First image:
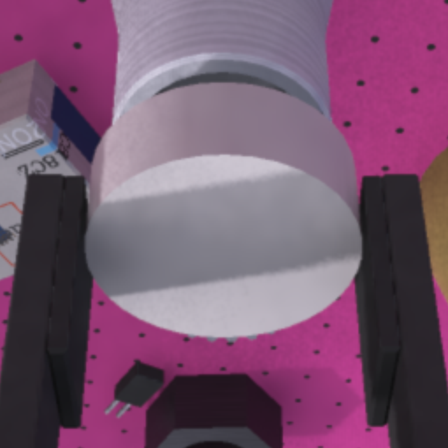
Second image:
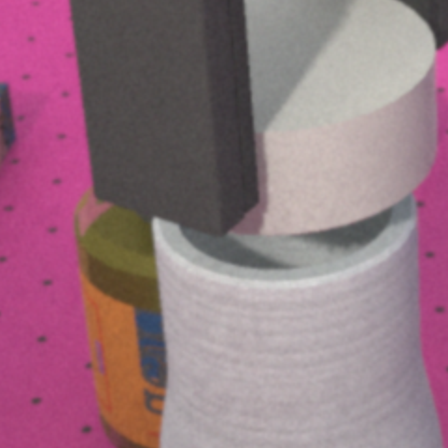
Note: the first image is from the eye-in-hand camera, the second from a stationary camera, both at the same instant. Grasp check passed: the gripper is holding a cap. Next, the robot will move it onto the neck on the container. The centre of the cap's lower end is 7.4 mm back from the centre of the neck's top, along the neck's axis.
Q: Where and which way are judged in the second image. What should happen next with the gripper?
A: It's lined up and straight, so guide it straight on.
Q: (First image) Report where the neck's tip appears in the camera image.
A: [222, 141]
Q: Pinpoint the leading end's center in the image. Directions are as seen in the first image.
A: [223, 181]
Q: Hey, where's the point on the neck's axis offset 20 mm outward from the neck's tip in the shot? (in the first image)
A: [222, 255]
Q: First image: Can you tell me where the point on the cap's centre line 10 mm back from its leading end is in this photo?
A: [223, 238]
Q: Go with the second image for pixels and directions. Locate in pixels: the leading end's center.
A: [281, 151]
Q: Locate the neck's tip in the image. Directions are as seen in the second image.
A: [285, 208]
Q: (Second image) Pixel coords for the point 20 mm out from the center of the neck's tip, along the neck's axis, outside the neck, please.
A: [274, 50]
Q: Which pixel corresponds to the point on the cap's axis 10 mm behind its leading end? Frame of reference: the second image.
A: [276, 71]
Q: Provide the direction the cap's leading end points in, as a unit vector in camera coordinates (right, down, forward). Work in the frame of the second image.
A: [0.02, 0.83, 0.55]
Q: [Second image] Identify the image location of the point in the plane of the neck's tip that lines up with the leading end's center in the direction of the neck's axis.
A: [285, 207]
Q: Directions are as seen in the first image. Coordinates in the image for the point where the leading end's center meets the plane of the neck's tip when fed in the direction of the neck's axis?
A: [223, 141]
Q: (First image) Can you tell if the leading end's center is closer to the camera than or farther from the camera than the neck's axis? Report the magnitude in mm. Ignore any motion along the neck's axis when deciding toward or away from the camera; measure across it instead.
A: Closer, 0.1 mm
